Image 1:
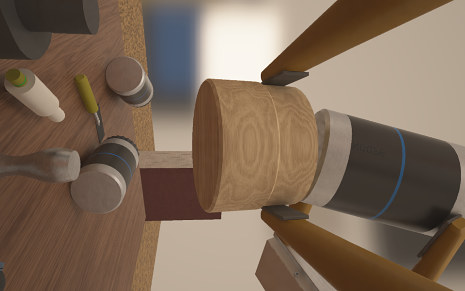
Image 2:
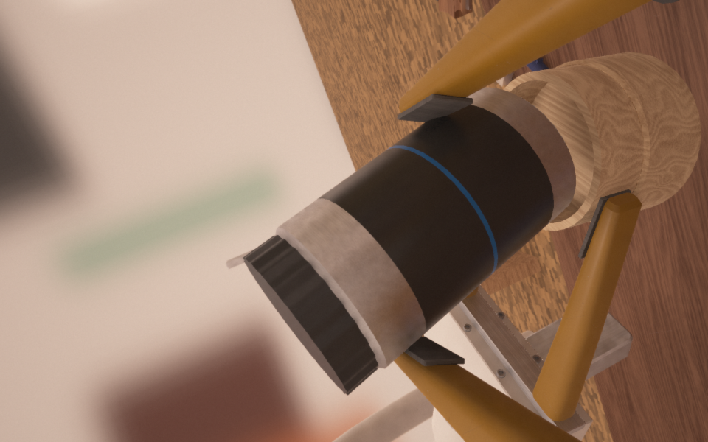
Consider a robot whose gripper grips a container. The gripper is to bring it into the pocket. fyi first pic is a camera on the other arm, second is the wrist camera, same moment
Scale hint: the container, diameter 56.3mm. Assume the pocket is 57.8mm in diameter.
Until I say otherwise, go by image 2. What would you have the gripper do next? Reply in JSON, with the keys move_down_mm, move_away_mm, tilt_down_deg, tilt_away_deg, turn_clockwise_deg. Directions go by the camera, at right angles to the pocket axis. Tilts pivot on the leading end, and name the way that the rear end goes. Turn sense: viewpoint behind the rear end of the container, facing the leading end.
{"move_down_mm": 2.5, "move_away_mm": 8.2, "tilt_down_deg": -22, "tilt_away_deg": 2, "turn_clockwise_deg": 0}
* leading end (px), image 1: (307, 153)
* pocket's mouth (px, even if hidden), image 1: (285, 145)
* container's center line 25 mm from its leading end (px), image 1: (347, 164)
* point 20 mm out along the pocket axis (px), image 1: (317, 145)
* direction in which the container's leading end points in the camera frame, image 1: [-0.97, -0.26, -0.02]
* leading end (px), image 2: (511, 152)
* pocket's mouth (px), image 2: (536, 153)
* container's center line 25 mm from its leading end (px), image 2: (465, 189)
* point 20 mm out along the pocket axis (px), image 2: (494, 163)
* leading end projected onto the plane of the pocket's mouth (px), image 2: (549, 144)
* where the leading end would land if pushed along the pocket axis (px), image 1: (280, 154)
